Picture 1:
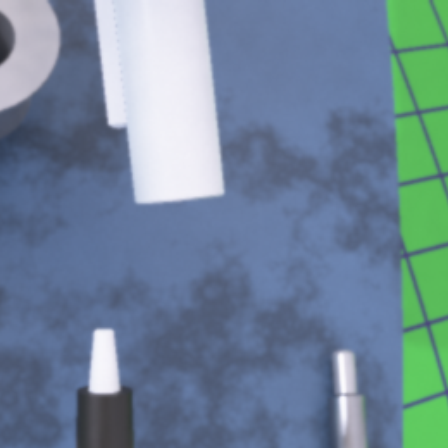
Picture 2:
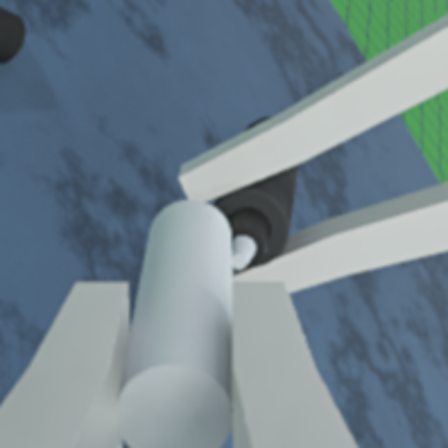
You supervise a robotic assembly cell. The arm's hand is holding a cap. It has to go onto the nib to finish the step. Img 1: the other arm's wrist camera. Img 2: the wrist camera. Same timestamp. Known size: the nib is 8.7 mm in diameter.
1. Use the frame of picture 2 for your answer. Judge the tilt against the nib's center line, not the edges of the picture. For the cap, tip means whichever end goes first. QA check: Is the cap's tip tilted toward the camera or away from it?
The tip is tilted 3° toward the camera.
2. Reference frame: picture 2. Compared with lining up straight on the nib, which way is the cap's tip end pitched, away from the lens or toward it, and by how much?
Toward the lens, 3°
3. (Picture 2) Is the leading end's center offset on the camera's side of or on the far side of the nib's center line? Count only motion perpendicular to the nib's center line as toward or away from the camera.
camera's side
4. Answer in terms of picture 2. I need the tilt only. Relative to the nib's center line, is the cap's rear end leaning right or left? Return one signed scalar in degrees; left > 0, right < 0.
-6
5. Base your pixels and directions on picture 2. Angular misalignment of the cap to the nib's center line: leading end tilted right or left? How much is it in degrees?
6° left
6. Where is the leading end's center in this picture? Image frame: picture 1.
(179, 199)
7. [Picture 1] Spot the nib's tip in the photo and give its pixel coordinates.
(103, 331)
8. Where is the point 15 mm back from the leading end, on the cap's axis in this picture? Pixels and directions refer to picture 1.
(168, 92)
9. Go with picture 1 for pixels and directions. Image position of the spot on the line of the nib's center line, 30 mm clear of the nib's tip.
(103, 114)
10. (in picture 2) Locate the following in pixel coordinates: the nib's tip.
(238, 261)
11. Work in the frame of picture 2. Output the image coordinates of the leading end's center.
(190, 238)
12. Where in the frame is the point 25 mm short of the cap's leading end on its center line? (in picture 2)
(184, 304)
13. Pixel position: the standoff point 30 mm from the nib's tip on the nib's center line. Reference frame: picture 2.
(222, 321)
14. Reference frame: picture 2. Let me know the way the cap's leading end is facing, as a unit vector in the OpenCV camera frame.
[0.00, -0.39, 0.92]
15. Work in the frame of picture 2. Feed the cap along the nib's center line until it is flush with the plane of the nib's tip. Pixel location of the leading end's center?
(203, 209)
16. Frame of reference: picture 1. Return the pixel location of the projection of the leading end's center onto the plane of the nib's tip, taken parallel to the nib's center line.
(179, 329)
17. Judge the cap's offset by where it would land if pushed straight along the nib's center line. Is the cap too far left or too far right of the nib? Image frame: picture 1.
right
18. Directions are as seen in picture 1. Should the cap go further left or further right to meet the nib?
left
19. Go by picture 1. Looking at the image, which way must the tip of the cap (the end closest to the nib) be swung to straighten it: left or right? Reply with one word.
left
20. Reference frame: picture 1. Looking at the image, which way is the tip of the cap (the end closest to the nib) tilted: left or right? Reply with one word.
right
